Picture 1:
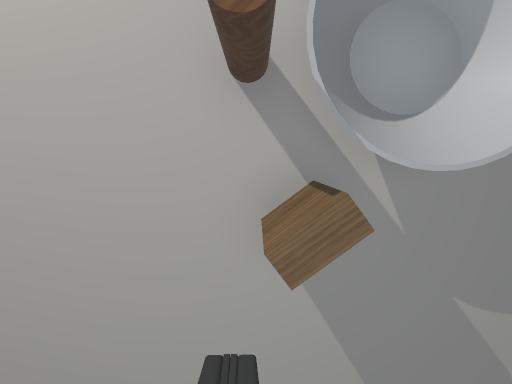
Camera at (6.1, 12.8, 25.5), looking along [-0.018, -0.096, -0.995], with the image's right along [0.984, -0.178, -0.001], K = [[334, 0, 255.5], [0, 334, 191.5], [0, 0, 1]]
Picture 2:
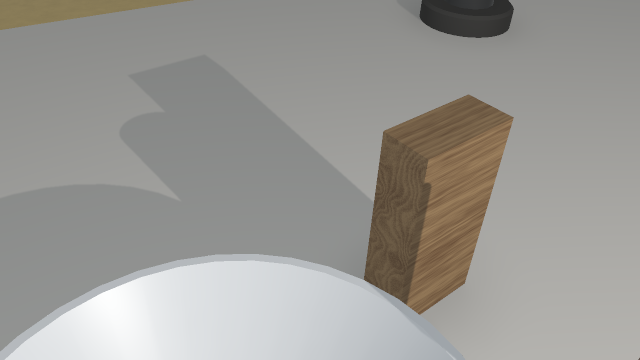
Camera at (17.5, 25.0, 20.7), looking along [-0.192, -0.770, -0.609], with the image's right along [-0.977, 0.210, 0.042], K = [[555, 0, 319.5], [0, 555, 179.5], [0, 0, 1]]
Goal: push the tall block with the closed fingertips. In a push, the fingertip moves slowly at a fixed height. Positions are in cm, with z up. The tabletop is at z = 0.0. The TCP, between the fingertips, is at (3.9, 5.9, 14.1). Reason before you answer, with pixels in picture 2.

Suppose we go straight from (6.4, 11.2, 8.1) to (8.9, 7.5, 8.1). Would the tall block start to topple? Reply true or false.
Center of mass: (429, 218)
Path: (522, 195) to (423, 146)
The push is 8.1 cm up, and the edge of the base is 1.3 cm past the center of mass.
Tipping takes table friction over about 0.2, and most tables have more.
Answer: true
